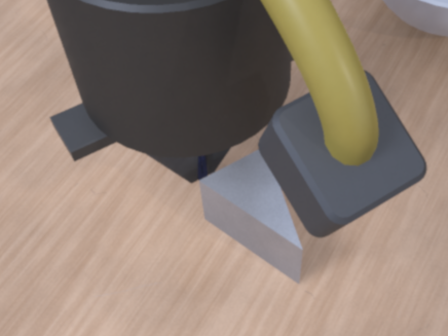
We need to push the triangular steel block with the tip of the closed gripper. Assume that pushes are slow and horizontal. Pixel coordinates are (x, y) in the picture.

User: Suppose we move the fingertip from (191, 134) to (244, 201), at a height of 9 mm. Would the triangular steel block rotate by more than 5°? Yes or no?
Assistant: No

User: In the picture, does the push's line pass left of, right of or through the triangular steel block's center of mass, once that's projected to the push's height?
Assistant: Through it

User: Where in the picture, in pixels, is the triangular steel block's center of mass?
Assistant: (255, 210)
